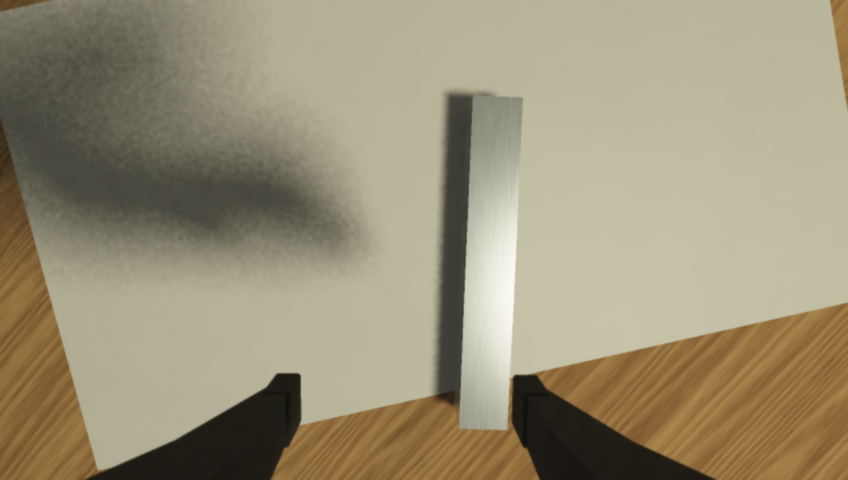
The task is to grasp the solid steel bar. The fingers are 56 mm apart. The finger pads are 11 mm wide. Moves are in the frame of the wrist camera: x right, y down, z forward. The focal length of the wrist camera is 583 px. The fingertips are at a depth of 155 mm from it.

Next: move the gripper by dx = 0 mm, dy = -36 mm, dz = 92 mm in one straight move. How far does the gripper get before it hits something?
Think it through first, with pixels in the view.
Path of the gripper's tip: [407, 398] to [414, 254]
Height above the table: 148 mm to 54 mm
Nothing is in the way.
Answer: All the way

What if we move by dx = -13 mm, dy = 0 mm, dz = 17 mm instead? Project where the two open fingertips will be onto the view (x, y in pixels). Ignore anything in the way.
[271, 382] and [461, 383]

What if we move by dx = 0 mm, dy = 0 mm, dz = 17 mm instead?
[313, 382] and [502, 383]

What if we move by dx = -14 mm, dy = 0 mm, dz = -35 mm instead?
[194, 445] and [467, 446]

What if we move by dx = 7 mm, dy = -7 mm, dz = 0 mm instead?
[328, 372] and [538, 373]
